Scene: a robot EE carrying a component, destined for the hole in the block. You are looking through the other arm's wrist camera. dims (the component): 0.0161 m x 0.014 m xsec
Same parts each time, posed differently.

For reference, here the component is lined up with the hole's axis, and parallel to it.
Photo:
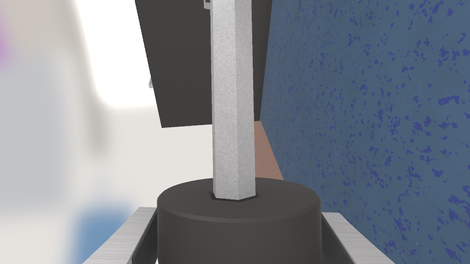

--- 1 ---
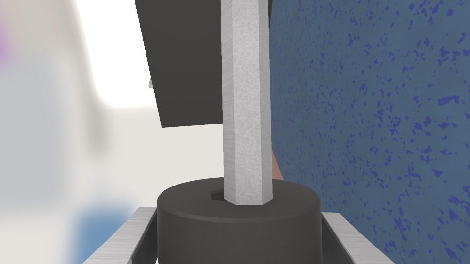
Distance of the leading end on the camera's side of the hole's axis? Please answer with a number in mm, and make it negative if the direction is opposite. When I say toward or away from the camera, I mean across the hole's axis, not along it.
6.5

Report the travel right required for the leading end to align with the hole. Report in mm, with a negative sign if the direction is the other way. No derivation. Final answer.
-5.0

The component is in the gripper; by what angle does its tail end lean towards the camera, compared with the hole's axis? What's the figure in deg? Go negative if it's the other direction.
0
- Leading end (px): (248, 198)

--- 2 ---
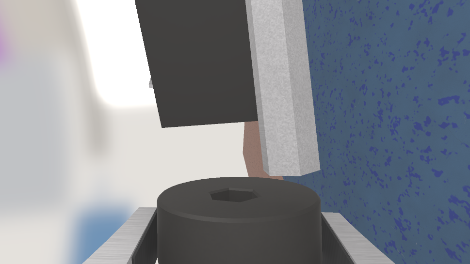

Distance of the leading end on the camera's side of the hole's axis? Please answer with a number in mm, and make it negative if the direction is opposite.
15.9

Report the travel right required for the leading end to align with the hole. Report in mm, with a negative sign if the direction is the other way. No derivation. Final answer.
-18.2

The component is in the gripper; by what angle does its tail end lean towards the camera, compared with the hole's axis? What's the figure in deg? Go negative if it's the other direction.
2
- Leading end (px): (290, 170)

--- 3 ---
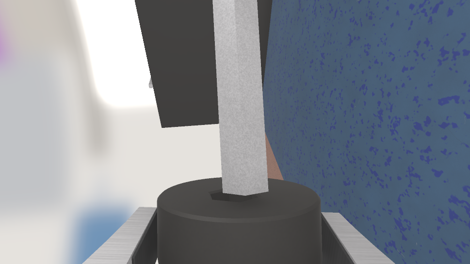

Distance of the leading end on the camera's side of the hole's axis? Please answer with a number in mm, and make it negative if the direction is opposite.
9.3

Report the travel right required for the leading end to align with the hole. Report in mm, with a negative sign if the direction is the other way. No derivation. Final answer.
-4.1

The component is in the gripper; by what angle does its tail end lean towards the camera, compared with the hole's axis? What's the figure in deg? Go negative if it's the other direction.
0
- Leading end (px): (245, 189)

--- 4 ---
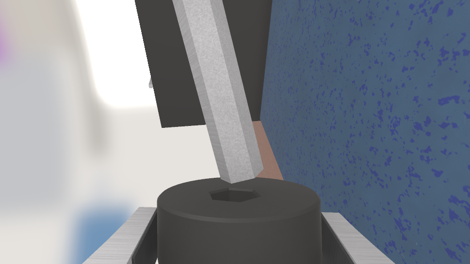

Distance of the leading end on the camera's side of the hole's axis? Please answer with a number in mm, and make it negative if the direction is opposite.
-0.7

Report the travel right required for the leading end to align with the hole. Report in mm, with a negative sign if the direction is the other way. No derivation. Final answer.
-3.2

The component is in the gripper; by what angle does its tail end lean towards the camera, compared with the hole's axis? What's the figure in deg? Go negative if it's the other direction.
9
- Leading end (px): (242, 173)
